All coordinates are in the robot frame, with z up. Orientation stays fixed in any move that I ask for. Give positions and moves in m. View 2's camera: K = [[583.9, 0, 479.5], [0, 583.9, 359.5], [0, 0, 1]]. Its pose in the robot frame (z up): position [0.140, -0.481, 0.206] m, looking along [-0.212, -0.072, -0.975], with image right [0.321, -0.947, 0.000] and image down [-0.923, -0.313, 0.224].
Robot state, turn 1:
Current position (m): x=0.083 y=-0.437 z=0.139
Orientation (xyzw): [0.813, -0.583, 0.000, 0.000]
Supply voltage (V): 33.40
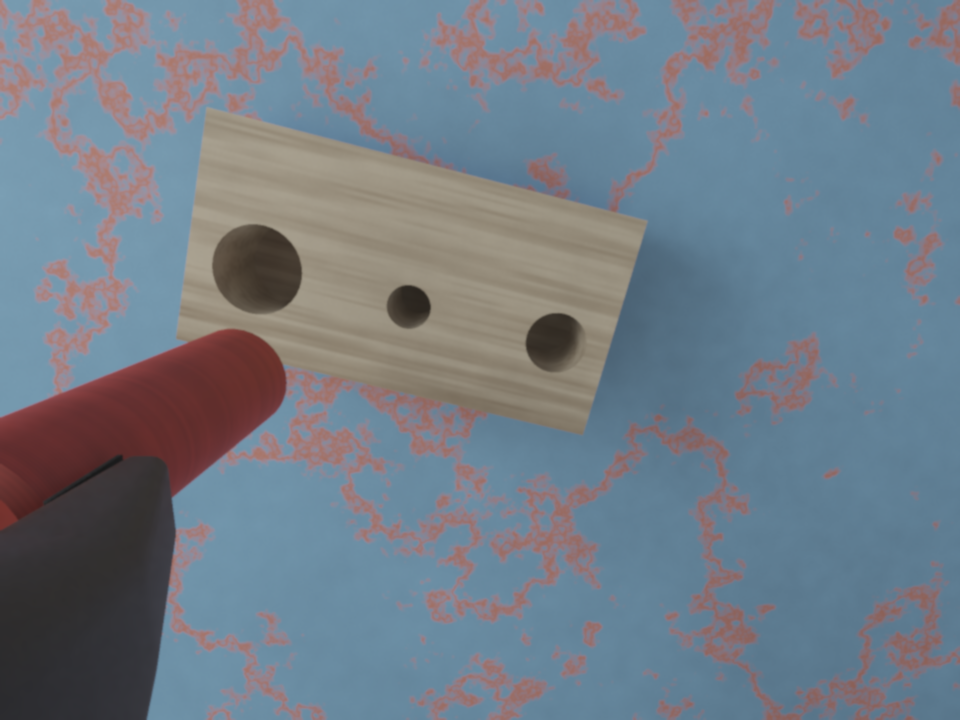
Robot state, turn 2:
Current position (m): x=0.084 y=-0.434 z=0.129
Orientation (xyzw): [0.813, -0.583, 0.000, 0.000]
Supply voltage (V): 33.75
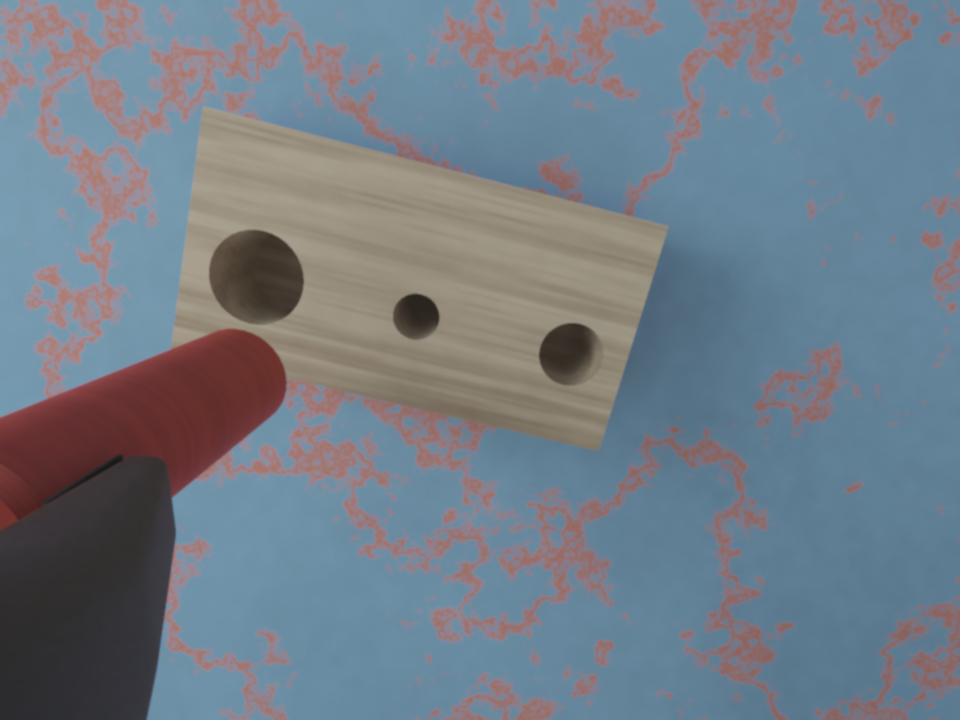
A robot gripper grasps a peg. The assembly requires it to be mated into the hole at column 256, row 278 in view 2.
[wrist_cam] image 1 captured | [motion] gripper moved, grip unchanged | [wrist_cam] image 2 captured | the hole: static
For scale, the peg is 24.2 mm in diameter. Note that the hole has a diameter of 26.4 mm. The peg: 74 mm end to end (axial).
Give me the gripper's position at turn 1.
x=0.083 y=-0.437 z=0.139
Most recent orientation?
[0.813, -0.583, 0.000, 0.000]
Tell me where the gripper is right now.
x=0.084 y=-0.434 z=0.129
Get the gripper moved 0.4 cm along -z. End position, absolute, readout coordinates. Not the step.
x=0.084 y=-0.434 z=0.125
